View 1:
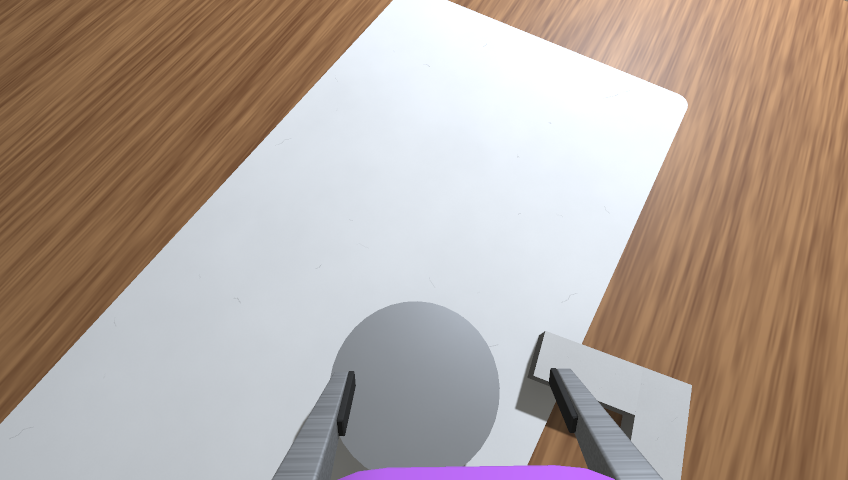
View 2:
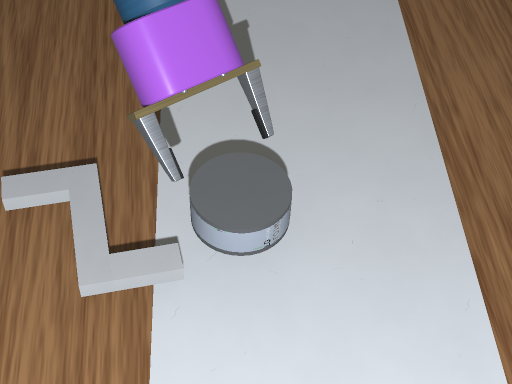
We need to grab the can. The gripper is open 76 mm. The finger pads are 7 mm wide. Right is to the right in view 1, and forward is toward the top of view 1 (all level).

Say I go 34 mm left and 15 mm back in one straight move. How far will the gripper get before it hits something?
All the way
